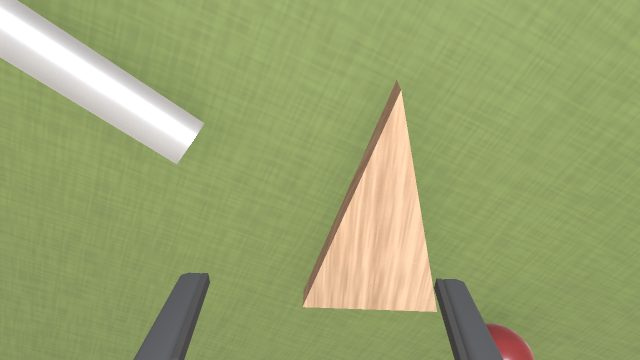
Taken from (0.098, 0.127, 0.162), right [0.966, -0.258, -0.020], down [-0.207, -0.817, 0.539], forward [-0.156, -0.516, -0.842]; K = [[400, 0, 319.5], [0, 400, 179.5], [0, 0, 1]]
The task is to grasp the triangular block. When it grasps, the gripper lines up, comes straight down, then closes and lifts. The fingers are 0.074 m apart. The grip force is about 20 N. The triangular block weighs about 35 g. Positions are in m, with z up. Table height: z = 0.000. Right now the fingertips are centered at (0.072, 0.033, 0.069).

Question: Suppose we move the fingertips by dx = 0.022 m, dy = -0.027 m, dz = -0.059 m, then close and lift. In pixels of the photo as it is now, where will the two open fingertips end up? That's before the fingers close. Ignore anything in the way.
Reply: (305, 216) and (459, 219)

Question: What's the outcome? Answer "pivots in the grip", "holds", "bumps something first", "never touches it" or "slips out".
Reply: holds

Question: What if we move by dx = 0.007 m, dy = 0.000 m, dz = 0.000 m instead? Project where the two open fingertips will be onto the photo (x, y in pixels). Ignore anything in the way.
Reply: (229, 273) and (456, 279)
